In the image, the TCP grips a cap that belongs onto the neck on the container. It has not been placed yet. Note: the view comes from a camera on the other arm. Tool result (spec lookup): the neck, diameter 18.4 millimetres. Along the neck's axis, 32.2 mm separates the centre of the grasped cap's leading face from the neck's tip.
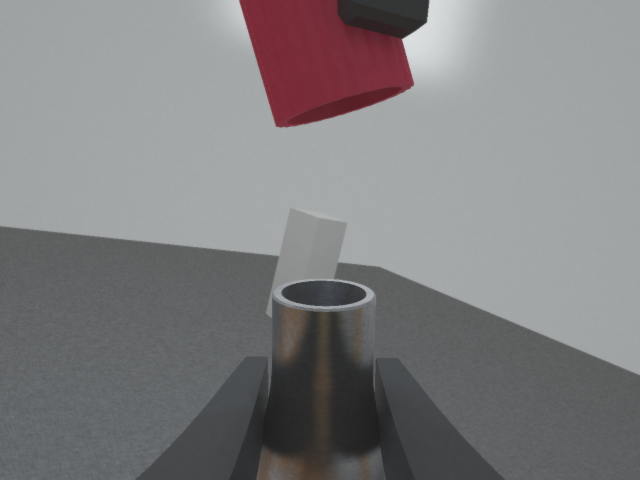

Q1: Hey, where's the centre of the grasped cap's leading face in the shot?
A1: (344, 106)

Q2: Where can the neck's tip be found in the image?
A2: (323, 292)

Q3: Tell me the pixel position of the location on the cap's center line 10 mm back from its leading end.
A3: (327, 46)

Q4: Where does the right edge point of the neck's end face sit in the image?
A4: (375, 293)

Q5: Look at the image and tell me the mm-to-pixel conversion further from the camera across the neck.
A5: 1.7

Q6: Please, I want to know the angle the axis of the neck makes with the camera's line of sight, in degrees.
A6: 73°

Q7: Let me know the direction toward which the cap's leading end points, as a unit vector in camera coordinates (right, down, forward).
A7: [0.28, 0.96, 0.09]

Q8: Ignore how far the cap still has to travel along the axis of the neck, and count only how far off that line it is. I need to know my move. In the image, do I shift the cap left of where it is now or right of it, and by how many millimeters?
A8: Left of it, 3 mm

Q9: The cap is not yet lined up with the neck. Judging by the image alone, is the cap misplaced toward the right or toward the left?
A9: Toward the right

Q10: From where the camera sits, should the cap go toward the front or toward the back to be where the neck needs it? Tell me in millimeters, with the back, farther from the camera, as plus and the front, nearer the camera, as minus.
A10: +1 mm

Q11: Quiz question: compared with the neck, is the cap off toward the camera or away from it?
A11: Toward it

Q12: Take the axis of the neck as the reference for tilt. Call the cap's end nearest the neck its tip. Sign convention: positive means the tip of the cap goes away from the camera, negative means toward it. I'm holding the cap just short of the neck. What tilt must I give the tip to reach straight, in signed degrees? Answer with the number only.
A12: 6

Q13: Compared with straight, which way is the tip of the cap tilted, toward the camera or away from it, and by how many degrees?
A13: Toward the camera, 6°

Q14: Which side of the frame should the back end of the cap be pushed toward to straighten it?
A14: Right

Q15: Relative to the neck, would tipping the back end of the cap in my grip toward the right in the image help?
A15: Yes
